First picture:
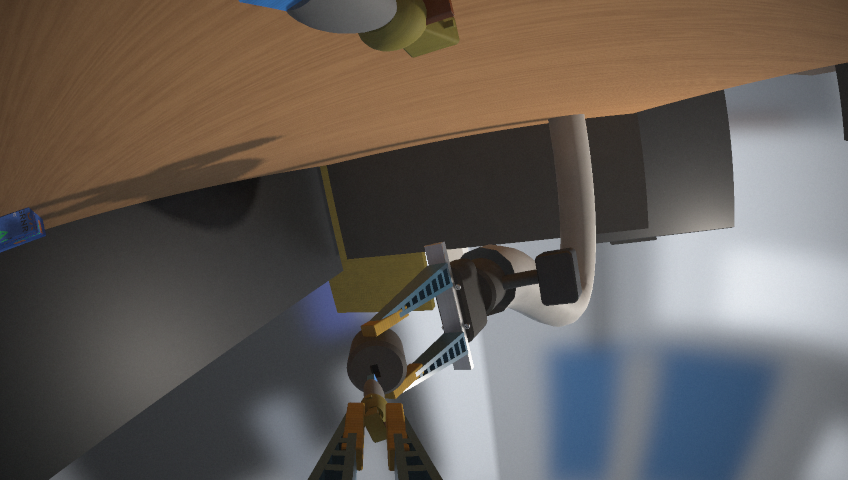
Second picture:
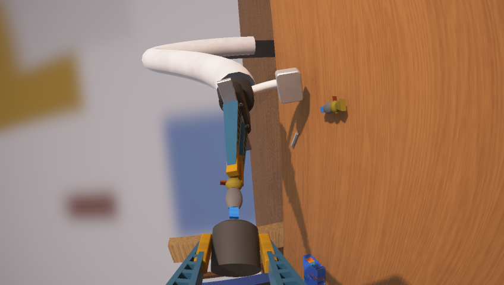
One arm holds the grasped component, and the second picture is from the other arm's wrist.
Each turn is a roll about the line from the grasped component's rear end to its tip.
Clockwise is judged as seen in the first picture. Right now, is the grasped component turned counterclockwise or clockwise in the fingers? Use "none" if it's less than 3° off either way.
Counterclockwise
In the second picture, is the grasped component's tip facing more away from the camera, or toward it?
Toward
